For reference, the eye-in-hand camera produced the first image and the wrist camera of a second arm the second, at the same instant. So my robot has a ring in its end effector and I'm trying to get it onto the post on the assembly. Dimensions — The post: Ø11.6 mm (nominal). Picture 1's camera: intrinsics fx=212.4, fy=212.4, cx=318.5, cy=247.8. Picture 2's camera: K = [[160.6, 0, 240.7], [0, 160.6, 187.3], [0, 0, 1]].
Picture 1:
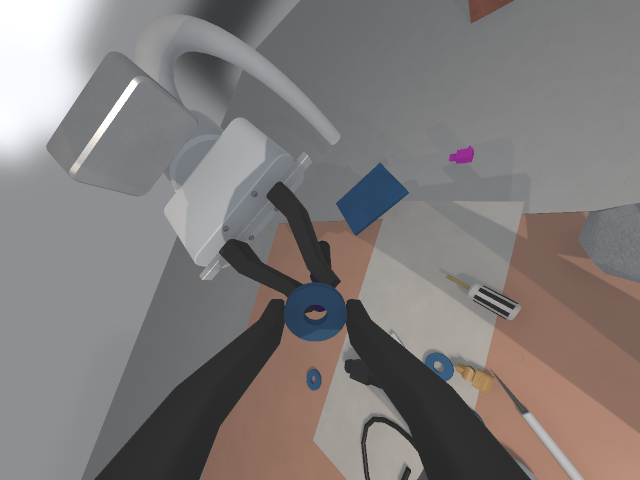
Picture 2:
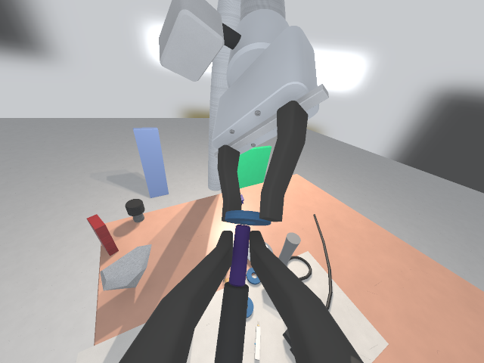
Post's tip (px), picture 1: [319, 304]
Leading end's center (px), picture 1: [315, 309]
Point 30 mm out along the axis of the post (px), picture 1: [318, 339]
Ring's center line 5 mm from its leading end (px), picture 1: [315, 314]
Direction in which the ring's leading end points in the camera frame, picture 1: [-0.01, -0.28, 0.96]
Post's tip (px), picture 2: [243, 225]
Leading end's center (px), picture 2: [247, 222]
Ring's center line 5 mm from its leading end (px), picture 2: [248, 216]
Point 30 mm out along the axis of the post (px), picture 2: [247, 188]
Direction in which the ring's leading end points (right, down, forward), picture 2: [-0.09, 0.94, -0.33]
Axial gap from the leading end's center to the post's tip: 2.6 mm
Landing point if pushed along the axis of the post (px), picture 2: [247, 225]
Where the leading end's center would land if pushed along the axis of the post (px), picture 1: [315, 307]
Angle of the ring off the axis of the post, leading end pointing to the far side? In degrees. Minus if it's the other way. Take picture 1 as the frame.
0
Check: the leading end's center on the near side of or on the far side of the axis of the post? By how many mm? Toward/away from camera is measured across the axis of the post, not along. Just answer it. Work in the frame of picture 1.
Far side, 2.1 mm
